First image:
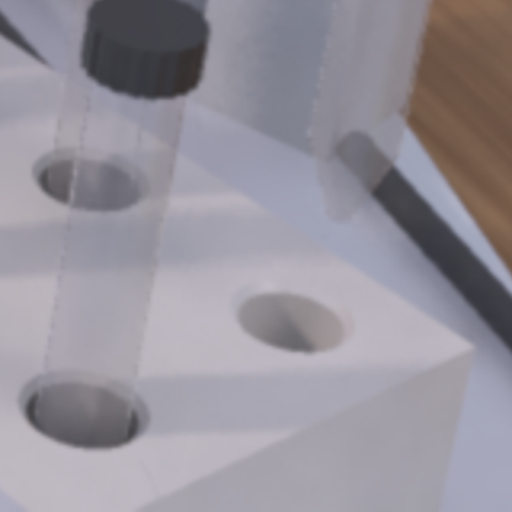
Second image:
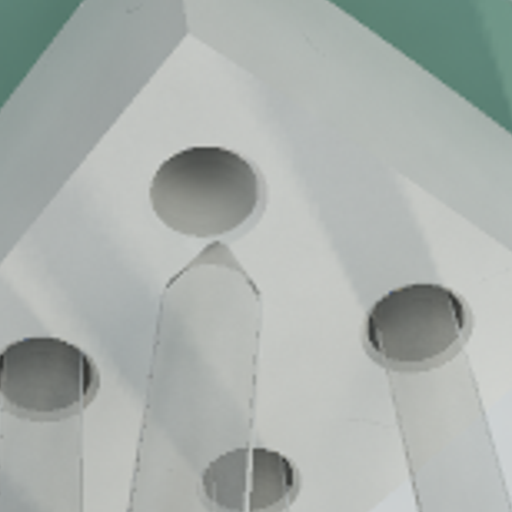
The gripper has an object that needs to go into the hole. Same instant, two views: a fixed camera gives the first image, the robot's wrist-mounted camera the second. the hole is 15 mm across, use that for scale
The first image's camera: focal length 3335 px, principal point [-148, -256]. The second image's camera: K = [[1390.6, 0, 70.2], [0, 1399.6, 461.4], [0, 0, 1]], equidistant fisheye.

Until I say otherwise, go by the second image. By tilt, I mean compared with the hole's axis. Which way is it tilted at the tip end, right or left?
right
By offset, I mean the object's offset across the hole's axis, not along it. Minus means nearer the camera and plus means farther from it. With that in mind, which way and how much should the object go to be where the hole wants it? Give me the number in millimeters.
+3 mm
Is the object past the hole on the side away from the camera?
No
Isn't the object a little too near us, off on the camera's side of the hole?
Yes
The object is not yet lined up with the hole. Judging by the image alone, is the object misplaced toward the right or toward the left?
Toward the right
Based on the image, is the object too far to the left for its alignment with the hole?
No
